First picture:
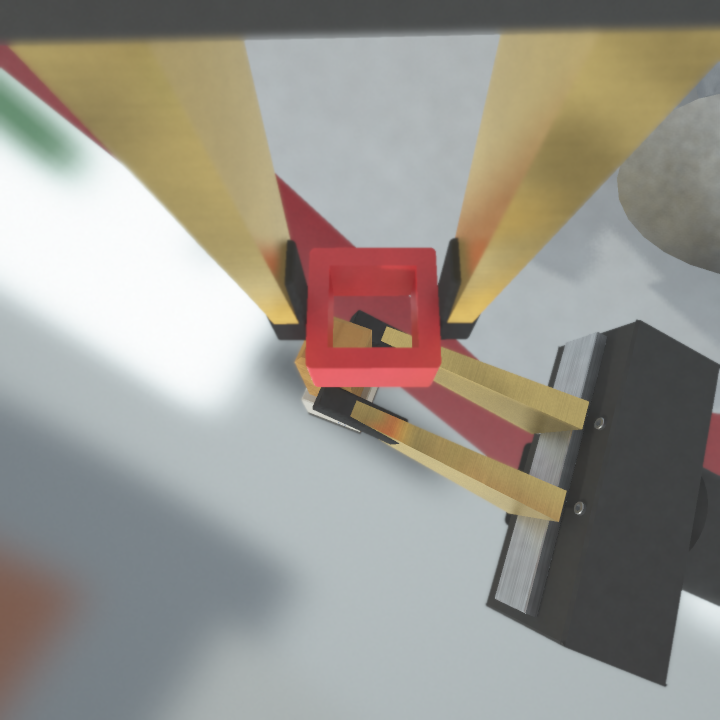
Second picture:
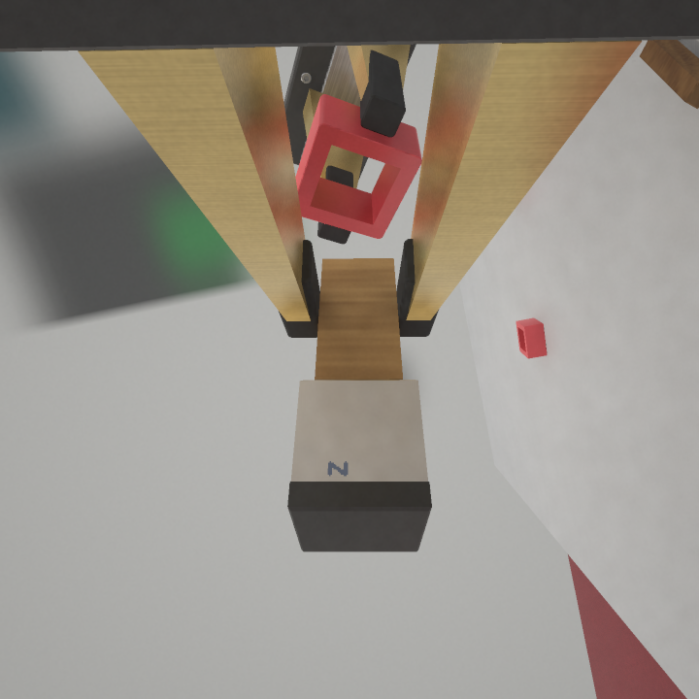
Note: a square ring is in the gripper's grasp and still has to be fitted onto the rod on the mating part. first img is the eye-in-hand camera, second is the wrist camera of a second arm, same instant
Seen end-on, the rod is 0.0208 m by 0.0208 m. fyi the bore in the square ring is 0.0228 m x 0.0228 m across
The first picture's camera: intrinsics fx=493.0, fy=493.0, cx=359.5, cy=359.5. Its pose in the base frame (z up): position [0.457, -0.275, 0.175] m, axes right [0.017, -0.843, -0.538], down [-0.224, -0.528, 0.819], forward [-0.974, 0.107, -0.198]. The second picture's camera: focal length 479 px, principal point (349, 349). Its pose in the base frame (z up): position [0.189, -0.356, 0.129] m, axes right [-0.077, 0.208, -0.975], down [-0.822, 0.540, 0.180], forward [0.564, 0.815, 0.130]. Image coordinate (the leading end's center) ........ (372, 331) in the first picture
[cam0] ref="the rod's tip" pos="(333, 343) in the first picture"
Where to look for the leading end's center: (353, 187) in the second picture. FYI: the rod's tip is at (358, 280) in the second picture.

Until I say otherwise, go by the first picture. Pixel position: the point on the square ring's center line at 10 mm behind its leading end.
(372, 318)
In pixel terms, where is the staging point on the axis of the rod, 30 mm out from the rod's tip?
(325, 306)
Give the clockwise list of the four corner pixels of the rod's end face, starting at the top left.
(320, 315), (364, 330), (346, 373), (301, 356)
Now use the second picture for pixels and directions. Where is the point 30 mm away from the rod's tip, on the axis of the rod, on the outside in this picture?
(357, 221)
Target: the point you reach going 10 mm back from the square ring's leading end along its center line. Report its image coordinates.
(353, 170)
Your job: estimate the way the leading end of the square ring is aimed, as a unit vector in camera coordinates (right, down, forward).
[0.01, 0.79, -0.61]
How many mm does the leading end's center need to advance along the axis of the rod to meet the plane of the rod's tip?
26.9 mm
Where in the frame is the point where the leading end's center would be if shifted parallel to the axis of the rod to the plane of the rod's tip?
(353, 241)
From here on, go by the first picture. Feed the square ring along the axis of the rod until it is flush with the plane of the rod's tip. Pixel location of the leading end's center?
(372, 361)
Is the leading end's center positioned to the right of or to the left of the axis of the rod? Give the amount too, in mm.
12.8 mm right
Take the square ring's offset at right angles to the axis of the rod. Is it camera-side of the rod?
Yes.
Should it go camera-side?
No.
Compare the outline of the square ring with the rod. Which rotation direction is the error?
Counterclockwise
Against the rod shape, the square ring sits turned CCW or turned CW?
CCW
